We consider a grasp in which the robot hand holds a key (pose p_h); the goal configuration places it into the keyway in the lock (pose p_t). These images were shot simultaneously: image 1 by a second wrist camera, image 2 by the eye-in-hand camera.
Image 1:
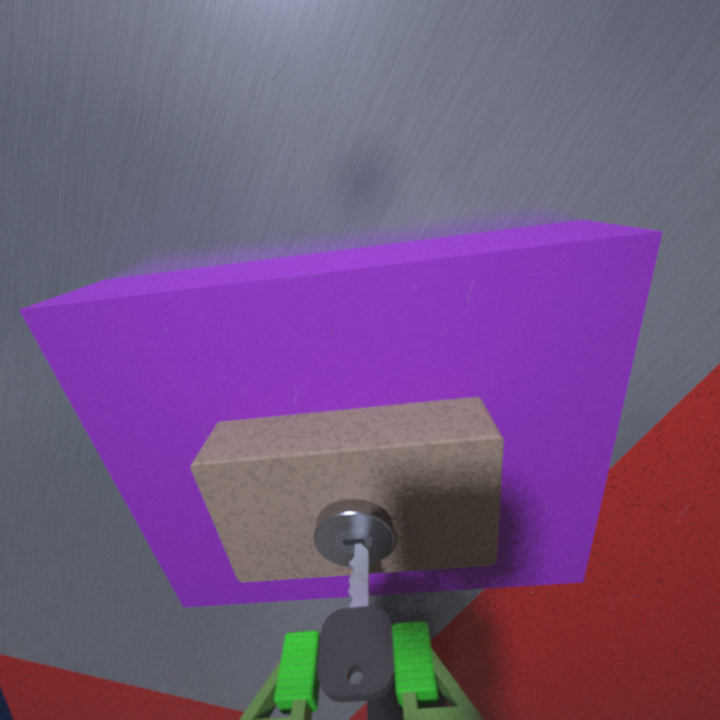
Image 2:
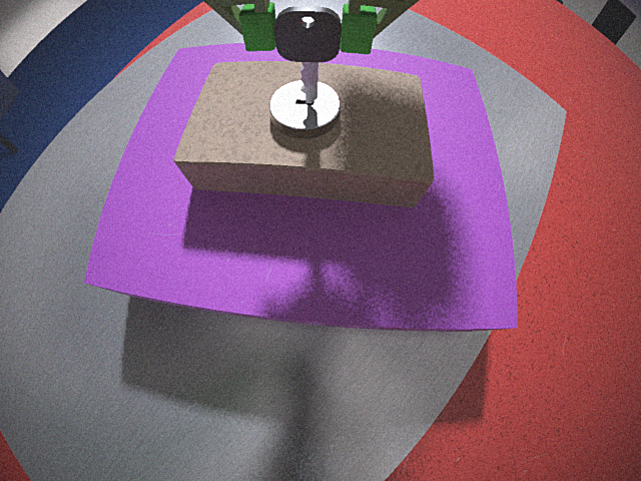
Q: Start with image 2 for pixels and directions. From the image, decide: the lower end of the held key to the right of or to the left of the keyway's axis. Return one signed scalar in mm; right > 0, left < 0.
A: 2

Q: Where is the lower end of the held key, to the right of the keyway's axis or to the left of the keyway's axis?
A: Right

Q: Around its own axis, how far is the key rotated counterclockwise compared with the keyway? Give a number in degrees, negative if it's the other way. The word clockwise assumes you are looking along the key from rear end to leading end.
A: 2

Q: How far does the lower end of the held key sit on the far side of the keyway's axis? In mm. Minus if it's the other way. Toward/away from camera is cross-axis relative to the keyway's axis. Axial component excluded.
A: -1
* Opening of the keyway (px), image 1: (353, 541)
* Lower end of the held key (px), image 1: (358, 546)
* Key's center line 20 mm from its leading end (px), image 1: (357, 606)
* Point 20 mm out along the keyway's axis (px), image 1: (351, 601)
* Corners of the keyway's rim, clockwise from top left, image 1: (342, 539), (363, 538), (364, 543), (343, 545)
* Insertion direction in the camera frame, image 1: [0.01, -0.43, 0.90]
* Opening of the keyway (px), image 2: (304, 102)
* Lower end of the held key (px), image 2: (308, 101)
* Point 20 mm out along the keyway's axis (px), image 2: (303, 63)
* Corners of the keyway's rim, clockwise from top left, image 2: (296, 99), (314, 100), (314, 105), (295, 104)
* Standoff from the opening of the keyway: 1 mm
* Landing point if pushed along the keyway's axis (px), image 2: (308, 103)
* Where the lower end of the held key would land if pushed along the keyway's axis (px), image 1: (358, 542)
